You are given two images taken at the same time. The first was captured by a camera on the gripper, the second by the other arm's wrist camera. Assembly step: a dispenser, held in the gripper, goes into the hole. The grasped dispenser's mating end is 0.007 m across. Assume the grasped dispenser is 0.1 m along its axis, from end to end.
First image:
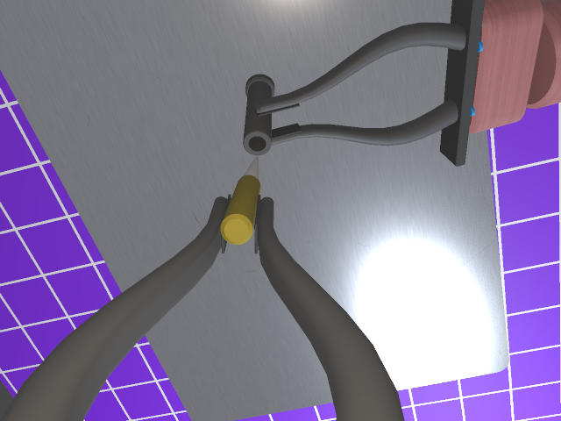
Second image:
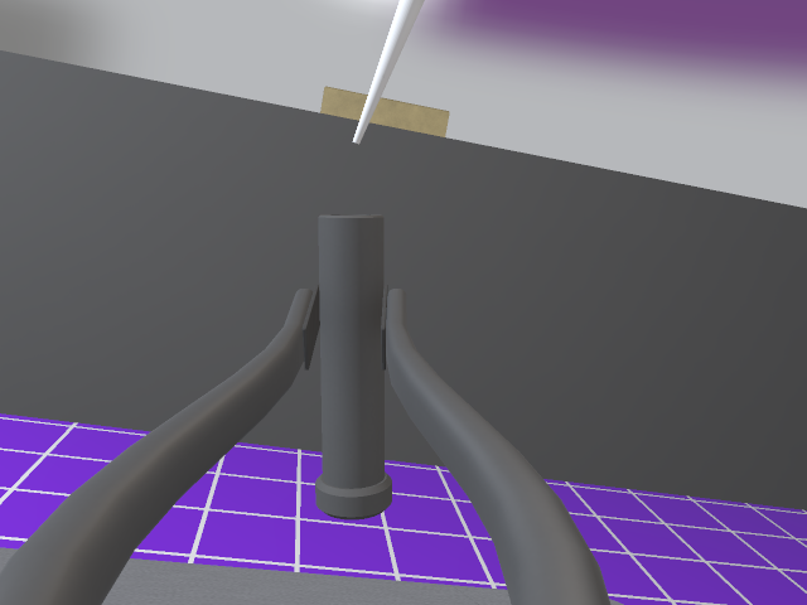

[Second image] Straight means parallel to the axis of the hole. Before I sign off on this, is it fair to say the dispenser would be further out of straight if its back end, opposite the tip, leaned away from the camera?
No
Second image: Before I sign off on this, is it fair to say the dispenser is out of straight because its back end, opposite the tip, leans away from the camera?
No
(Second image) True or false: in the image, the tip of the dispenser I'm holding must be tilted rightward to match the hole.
True
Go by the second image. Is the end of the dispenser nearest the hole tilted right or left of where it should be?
left
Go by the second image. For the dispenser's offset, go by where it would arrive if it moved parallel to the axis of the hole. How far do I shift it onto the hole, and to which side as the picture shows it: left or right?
1.1 mm to the left
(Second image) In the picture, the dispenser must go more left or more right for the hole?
More left
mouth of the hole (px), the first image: [257, 143]
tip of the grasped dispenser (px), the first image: [256, 158]
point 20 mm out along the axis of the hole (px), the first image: [255, 168]
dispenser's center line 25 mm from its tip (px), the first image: [253, 169]
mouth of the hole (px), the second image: [351, 215]
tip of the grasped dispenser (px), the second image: [355, 143]
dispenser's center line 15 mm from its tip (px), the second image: [385, 68]
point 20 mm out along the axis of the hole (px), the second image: [350, 111]
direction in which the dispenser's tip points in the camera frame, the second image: [-0.38, 0.91, 0.17]
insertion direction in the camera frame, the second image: [0.00, 0.99, 0.14]
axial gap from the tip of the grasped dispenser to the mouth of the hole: 13.9 mm
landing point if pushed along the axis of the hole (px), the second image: [356, 215]
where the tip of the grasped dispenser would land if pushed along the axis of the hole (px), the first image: [257, 141]
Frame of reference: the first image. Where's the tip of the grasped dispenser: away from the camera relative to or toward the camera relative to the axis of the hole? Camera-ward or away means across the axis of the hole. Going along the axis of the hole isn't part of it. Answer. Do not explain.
toward
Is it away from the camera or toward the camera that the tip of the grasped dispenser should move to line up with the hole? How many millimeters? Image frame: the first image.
away, 1.2 mm
